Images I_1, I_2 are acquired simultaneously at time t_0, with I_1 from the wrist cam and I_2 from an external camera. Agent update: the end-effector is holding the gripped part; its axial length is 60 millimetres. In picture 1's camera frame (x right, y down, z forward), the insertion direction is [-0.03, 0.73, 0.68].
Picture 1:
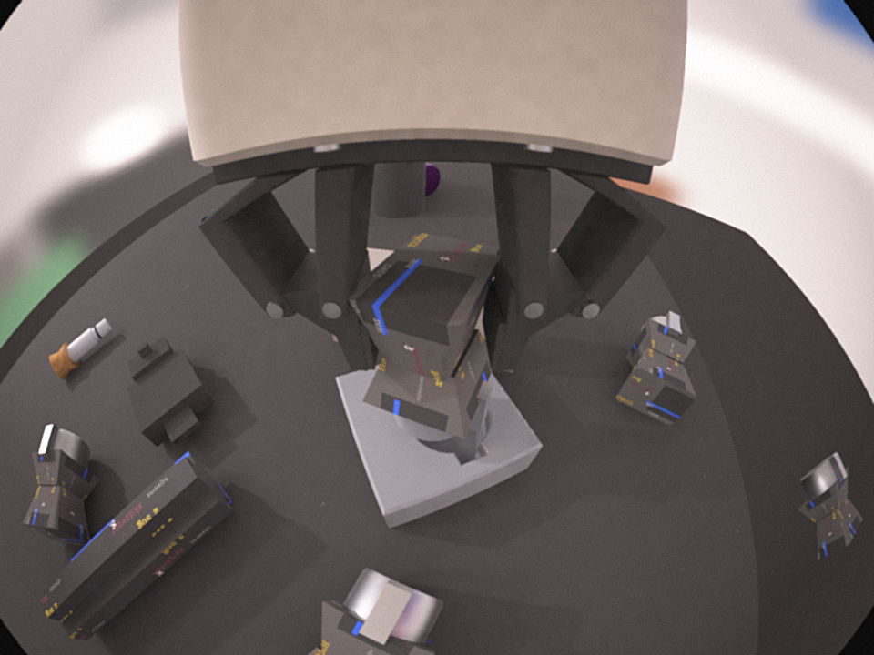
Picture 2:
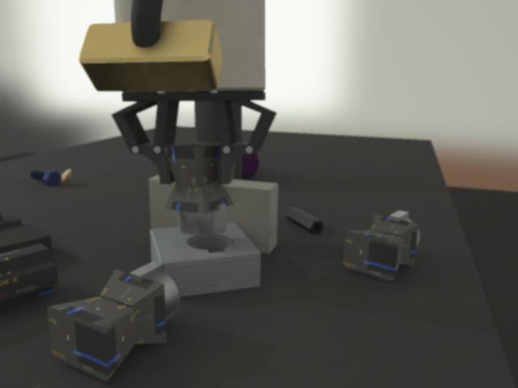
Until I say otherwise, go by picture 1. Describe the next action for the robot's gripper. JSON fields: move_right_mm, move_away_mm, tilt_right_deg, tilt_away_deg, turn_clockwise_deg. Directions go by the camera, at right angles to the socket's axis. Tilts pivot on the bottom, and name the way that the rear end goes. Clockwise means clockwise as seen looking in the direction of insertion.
{"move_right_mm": 6.9, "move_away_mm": 3.6, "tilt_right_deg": 2, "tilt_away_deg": -4, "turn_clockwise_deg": 43}
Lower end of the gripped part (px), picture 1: (433, 409)
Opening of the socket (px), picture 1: (450, 415)
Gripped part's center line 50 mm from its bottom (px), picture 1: (433, 301)
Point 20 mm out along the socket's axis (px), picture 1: (454, 387)
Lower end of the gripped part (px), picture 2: (200, 229)
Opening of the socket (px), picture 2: (210, 240)
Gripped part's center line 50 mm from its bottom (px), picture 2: (197, 160)
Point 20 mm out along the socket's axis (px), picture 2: (210, 214)
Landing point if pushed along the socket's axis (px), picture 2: (200, 241)
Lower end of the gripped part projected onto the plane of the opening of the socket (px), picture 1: (432, 421)
